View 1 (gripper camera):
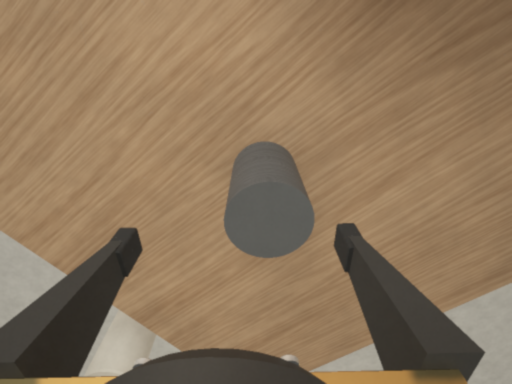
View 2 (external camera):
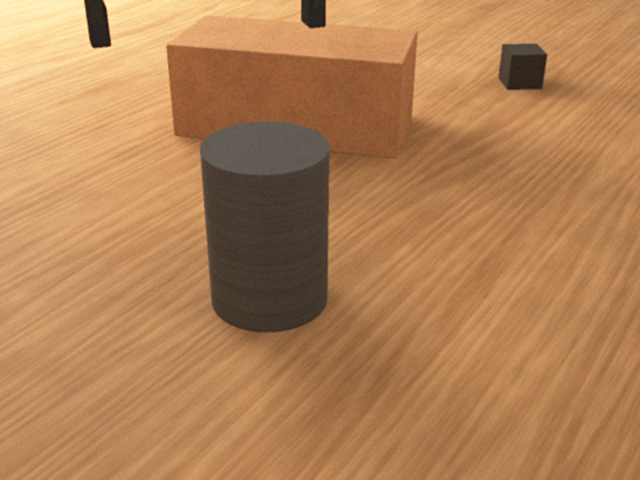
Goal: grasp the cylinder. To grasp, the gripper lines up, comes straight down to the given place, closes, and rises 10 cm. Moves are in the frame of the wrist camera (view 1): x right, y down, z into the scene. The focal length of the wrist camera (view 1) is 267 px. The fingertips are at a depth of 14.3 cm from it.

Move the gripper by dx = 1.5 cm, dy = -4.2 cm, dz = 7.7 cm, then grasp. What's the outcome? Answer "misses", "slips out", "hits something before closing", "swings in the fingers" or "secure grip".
slips out

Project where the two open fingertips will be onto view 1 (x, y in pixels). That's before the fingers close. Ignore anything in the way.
(199, 171) and (325, 169)

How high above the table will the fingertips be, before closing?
6.8 cm
